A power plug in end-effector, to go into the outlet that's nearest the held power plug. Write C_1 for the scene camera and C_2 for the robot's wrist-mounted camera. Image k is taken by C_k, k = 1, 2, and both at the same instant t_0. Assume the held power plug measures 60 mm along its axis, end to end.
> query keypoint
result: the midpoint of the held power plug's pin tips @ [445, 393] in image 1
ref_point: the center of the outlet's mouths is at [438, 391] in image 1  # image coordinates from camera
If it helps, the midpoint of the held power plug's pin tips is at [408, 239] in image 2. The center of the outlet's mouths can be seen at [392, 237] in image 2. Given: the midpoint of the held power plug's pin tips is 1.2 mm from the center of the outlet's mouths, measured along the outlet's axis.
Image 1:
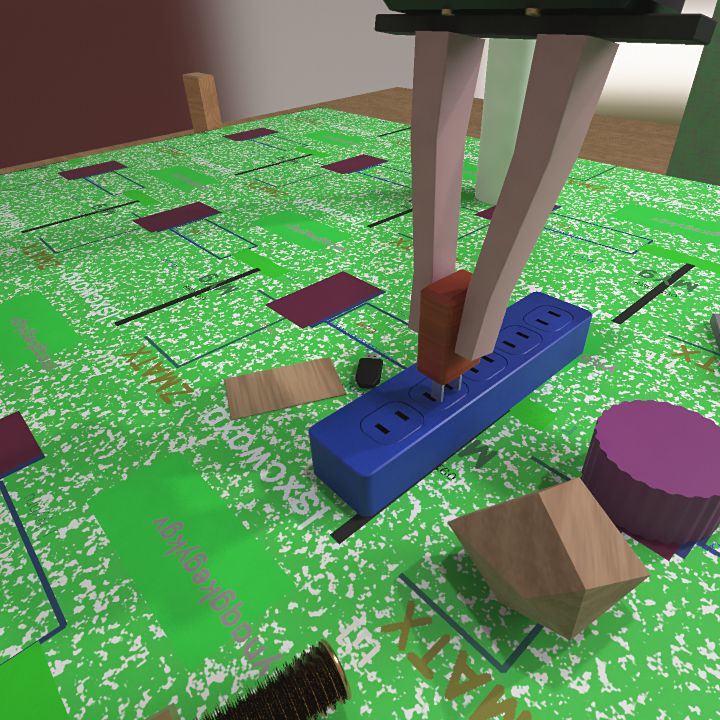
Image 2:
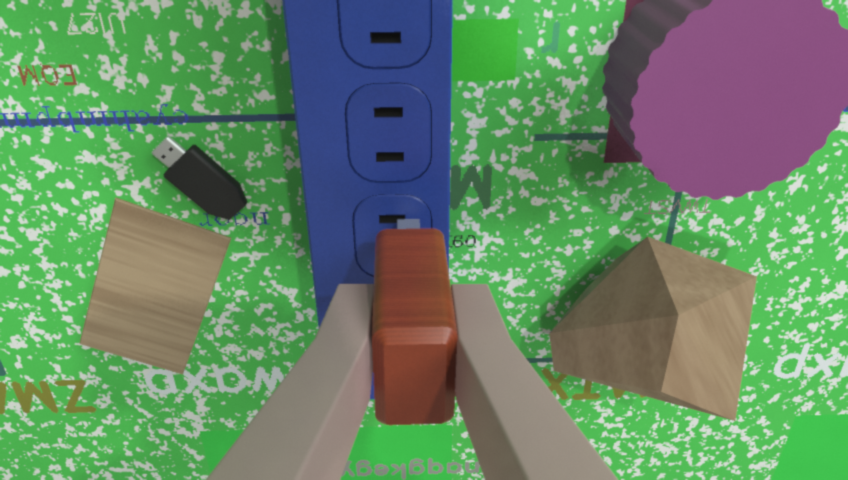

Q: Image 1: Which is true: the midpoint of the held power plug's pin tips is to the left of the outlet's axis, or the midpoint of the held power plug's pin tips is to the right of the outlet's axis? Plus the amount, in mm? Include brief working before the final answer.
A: Leading end at [445, 393], outlet at [438, 391]
Gap along the axis ≈ 1.2 mm
Pushed straight in, it lands at [445, 395]
Its miss has a component of 7.2 px right
Scale that way ≈ 2.07 px/mm
Offset = 7.2 / 2.07 = 3.5 mm
=> 3.5 mm right
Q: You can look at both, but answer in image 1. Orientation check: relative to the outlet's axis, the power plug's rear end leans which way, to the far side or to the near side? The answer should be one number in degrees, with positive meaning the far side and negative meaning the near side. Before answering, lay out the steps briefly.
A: Leading end at [445, 393]
50 mm back along its center line: [454, 304]
If it were straight, that would be at [452, 303]
The difference has a component of 0.6 px to the near side
At about 1.17 px/mm, that's 0.6 / 1.17 = 0.5 mm
Its rear end leans asin(0.5 / 50) = 1° that way, so its leading end points to the far side
=> -1
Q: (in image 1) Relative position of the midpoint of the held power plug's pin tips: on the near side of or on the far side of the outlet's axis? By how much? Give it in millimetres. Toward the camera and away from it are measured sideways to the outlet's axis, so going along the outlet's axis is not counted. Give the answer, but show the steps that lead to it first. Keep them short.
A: Image 1: leading end at [445, 393], outlet at [438, 391]
Image 2: leading end at [408, 239], outlet at [392, 237]
Let g be the gap along the axis, d the offset away from image 1's camera, and s the offset to the right in image 1
s ≈ 3.5 mm
In image 1 it looks -0.9 mm out along the axis: 0.77 g + 0.63 d - 0.01 s = -0.9
In image 2 it looks 0.4 mm out along the axis: 0.51 g - 0.64 d - 0.57 s = 0.4
Solving: g = 1.2 mm, d = -2.8 mm
=> 2.8 mm to the near side
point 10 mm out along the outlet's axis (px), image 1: [439, 374]
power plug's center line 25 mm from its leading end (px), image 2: [410, 289]
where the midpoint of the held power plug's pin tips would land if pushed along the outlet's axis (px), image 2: [408, 237]
